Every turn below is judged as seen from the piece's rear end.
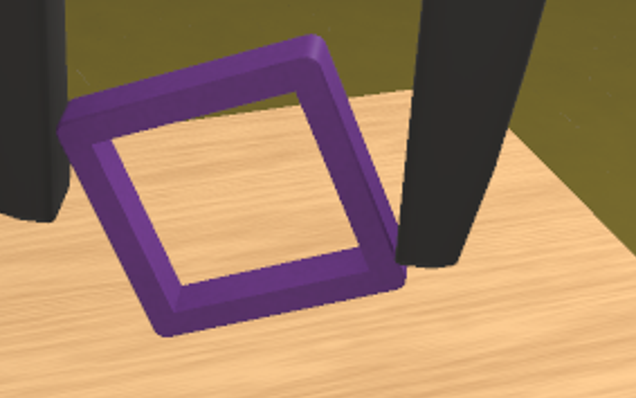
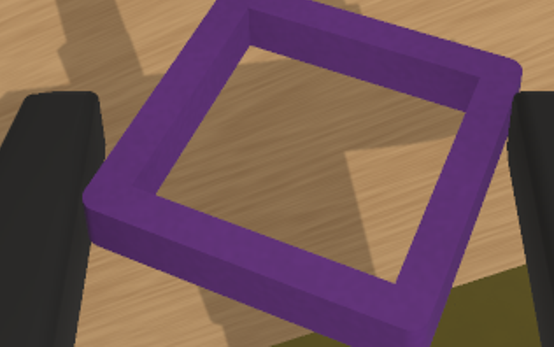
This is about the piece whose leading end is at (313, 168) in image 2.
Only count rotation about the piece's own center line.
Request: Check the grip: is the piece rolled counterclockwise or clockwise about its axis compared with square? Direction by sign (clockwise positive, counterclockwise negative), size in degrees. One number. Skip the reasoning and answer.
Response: 23
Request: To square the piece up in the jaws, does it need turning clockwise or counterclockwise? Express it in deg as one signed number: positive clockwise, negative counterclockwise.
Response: -23
